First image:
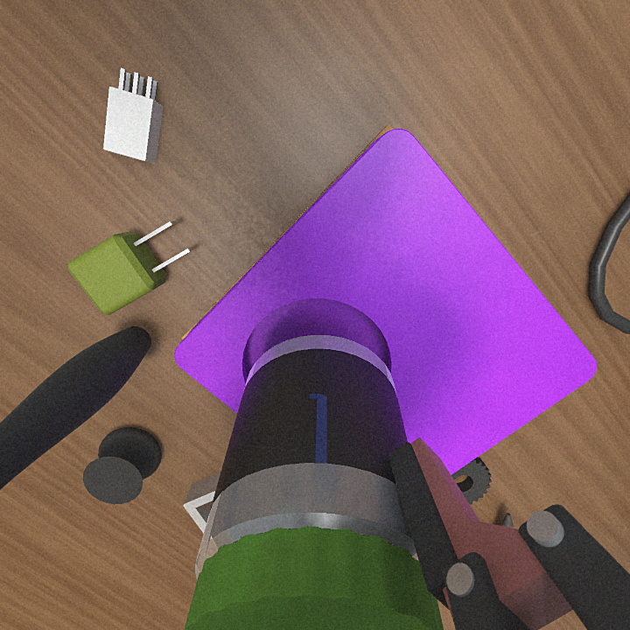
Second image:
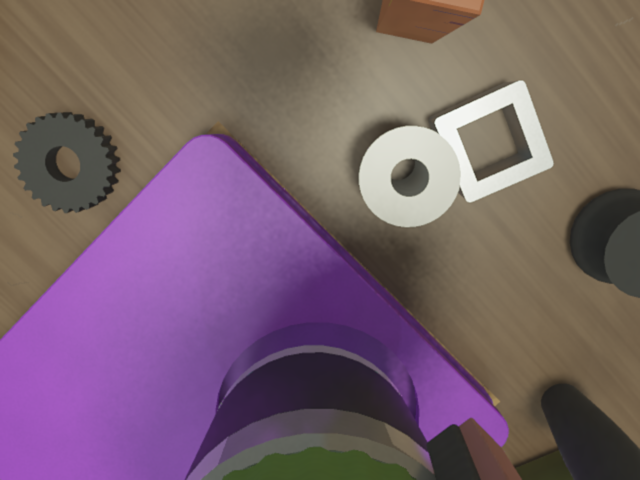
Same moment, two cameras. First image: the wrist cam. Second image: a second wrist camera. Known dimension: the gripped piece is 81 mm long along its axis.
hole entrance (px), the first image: (316, 369)
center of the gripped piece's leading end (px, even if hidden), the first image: (319, 393)
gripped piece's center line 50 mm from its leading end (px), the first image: (317, 513)
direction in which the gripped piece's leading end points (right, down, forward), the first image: [0.03, -0.51, 0.86]
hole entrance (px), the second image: (317, 418)
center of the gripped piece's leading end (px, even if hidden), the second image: (313, 443)
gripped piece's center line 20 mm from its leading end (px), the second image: (314, 475)
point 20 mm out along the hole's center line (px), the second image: (317, 455)
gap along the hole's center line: 17 mm
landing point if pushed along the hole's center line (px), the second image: (313, 413)
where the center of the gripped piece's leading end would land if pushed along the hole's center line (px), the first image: (319, 372)
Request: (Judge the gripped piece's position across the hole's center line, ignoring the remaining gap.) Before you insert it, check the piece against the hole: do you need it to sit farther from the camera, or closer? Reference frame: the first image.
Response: Closer
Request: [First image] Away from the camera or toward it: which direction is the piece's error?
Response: Away from the camera.
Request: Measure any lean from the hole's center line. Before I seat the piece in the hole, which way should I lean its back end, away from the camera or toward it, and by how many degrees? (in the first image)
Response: Toward the camera, by 11 degrees.
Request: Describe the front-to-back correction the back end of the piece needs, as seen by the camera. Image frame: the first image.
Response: Leaning toward the camera
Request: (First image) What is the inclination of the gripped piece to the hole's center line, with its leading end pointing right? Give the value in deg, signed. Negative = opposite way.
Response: +1
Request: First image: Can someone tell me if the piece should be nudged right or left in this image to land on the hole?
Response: It should be nudged left.
